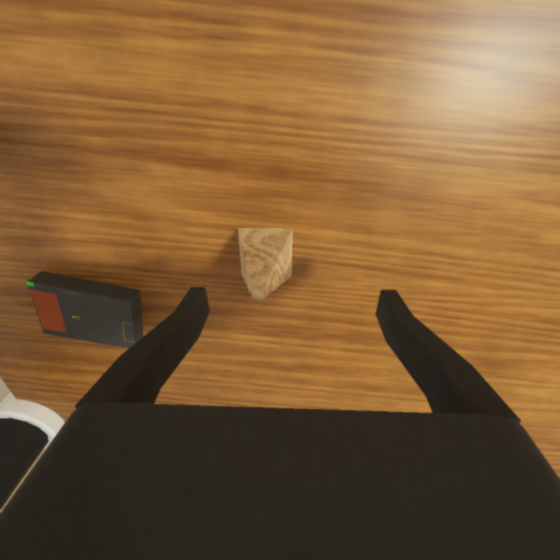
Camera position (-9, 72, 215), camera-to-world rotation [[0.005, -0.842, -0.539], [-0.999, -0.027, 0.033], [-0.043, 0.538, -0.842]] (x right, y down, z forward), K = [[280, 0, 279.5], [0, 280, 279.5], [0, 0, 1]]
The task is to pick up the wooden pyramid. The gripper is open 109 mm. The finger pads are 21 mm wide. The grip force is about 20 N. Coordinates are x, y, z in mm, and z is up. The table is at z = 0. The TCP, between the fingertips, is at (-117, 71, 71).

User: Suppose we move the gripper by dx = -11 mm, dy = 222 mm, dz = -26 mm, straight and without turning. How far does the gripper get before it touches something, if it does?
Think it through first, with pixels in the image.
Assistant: Path of the gripper's tip: (291, 301) to (1, 284)
Height above the table: 71 mm to 45 mm
After 75 mm, a finger hits the wooden pyramid at (262, 290).
Answer: About 75 mm

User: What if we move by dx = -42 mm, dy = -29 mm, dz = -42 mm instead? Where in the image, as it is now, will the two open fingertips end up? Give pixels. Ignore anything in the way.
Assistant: (260, 310) and (390, 313)

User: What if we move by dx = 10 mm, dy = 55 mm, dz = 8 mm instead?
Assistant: (113, 292) and (291, 294)

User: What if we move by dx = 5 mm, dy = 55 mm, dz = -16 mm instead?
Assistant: (134, 278) and (291, 280)

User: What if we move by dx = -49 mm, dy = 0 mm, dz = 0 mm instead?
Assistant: (216, 352) and (364, 356)
